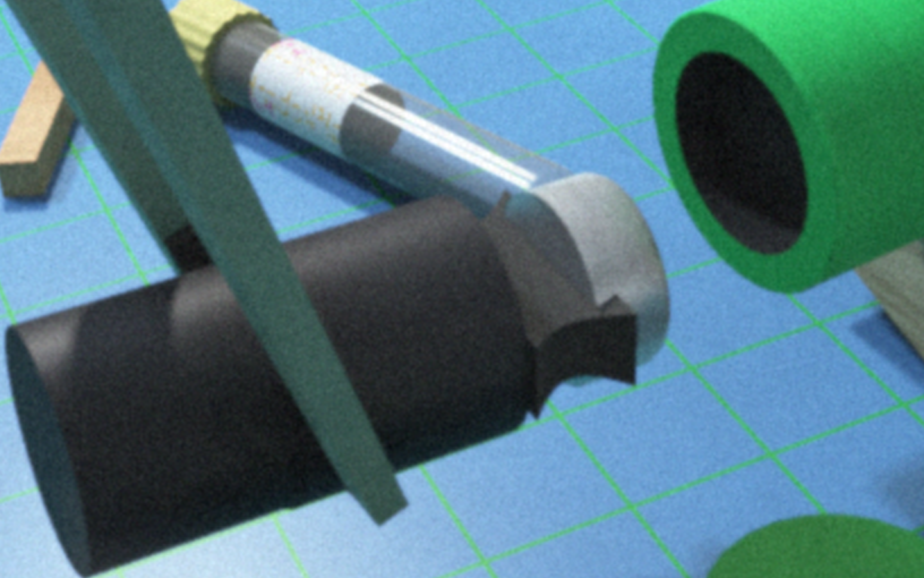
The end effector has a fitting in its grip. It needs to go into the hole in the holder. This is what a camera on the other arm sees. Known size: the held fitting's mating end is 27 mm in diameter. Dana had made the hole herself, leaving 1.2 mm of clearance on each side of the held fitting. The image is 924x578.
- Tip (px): [618, 266]
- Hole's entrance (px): [738, 153]
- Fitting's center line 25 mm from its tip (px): [453, 320]
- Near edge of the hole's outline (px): [792, 129]
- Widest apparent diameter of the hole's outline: 217 px
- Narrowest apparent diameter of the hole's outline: 113 px
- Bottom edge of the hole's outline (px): [781, 253]
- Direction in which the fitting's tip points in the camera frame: [0.89, -0.26, 0.38]
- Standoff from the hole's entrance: 19.6 mm
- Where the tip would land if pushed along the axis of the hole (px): [735, 217]
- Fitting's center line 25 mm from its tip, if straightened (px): [459, 334]
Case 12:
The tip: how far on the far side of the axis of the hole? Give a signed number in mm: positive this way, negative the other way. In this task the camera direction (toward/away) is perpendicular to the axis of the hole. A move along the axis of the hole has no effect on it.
7.6
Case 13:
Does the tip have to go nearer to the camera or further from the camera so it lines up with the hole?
Nearer
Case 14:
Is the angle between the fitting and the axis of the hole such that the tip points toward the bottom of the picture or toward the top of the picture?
Down
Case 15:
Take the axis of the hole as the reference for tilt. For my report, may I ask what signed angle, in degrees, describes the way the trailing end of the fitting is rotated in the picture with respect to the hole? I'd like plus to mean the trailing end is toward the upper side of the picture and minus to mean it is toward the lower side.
+5°
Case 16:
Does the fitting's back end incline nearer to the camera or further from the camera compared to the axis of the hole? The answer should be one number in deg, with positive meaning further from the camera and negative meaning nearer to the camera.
1
